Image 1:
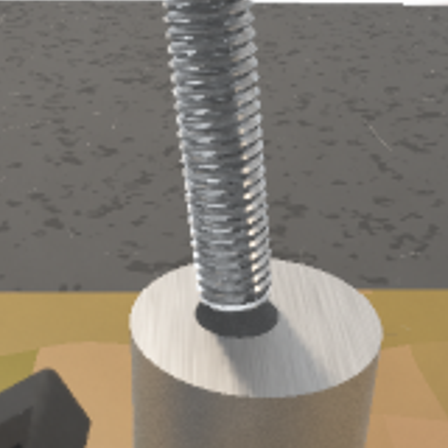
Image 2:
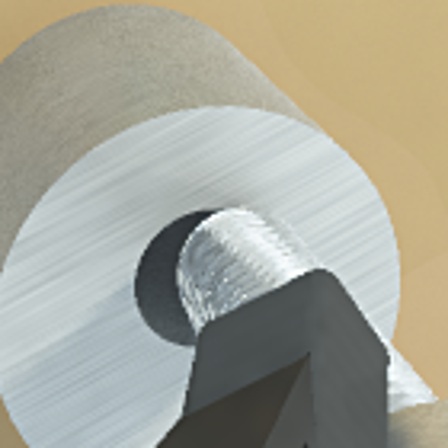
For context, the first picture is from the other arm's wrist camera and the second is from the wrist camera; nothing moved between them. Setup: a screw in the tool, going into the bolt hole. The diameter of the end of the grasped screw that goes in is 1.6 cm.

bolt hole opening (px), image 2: (205, 278)
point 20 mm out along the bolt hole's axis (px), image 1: (240, 228)
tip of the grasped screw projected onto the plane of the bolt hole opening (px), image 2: (234, 260)
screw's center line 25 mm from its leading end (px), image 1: (225, 185)
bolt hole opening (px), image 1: (236, 313)

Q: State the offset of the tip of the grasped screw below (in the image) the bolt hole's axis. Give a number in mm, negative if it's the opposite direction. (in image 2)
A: -1.7

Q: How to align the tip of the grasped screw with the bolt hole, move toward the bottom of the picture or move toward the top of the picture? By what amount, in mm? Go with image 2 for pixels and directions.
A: 1.7 mm down
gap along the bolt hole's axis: 2.7 mm

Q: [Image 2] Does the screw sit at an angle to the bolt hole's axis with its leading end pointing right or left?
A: right

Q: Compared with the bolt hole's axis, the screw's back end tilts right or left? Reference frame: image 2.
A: left
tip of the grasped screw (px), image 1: (235, 292)
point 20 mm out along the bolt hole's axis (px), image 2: (244, 345)
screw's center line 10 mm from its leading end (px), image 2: (254, 292)

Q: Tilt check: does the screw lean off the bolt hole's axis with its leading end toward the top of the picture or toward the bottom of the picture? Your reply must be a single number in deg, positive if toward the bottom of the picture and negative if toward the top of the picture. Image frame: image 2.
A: 6
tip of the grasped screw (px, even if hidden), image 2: (239, 268)
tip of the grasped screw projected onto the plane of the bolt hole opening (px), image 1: (234, 303)
